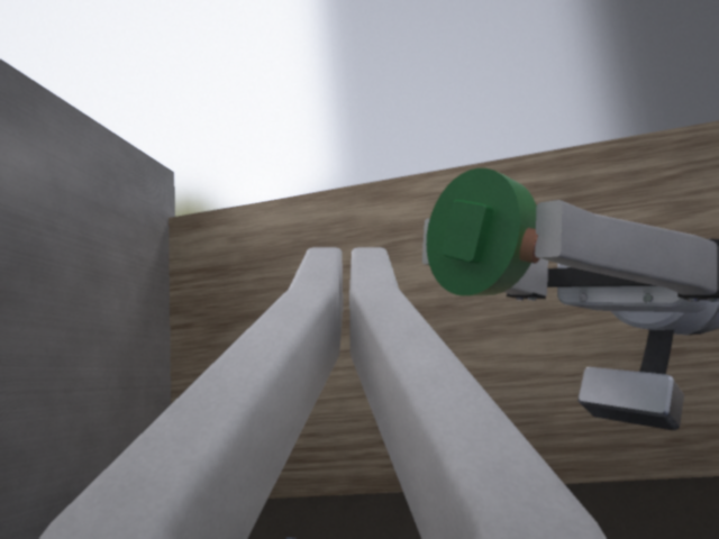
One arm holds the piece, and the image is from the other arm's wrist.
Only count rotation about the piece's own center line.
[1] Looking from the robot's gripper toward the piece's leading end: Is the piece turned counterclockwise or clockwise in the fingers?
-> Counterclockwise
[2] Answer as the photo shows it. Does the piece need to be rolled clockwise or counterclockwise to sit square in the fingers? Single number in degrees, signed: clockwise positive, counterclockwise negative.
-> -15.6
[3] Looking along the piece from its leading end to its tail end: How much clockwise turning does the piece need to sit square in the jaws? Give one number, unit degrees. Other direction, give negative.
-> -15.6
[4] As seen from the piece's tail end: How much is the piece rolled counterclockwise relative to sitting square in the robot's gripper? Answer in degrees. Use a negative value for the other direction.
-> 15.6
